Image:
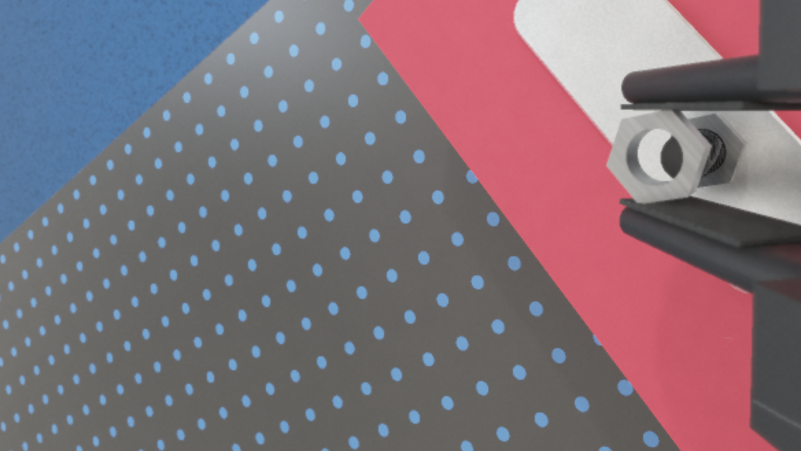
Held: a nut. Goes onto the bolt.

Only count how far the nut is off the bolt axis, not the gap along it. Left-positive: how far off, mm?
4 mm
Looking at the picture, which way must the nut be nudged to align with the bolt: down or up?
Down
